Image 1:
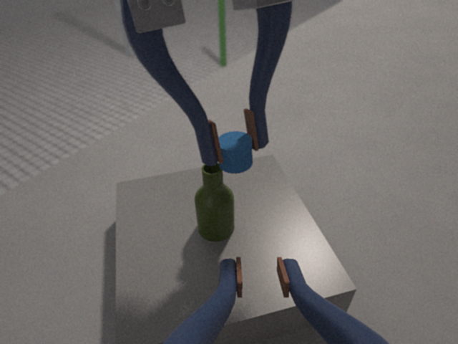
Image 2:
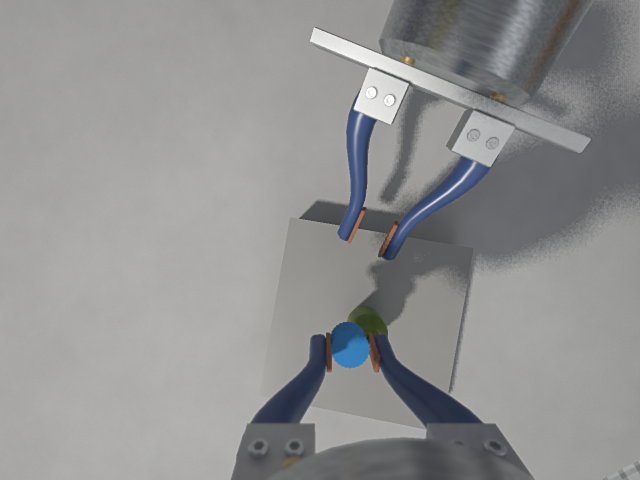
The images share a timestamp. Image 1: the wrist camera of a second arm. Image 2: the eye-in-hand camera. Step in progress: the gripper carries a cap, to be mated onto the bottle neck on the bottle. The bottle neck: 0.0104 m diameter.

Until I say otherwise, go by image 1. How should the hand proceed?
Swing the cap's rear end 4 deg right, pivoting on its leading end. Shift the cap 11.7 mm left and 2.2 mm to the near side. Then guide it straight on.
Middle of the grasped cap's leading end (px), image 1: [235, 163]
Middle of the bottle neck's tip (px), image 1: [212, 168]
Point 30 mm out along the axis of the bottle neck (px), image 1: [208, 113]
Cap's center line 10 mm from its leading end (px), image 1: [234, 146]
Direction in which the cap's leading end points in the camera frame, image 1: [0.09, 0.78, 0.62]
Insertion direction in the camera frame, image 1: [0.02, 0.77, 0.64]
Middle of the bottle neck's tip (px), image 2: [372, 344]
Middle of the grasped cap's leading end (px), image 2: [347, 339]
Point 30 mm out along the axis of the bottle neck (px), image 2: [381, 368]
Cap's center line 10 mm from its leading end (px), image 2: [349, 346]
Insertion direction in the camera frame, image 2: [0.06, 0.00, 1.00]
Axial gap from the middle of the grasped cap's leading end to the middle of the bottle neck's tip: 0.7 mm
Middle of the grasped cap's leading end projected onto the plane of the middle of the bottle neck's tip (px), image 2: [347, 338]
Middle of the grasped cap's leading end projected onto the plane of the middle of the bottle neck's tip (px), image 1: [235, 164]
